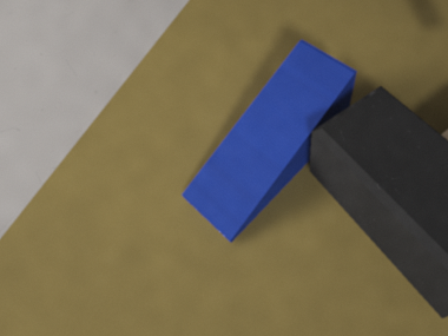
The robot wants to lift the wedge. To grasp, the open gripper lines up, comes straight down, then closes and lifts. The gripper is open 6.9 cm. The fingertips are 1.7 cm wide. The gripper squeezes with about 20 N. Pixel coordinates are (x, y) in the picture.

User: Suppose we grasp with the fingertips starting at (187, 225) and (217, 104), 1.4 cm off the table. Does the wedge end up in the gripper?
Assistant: No
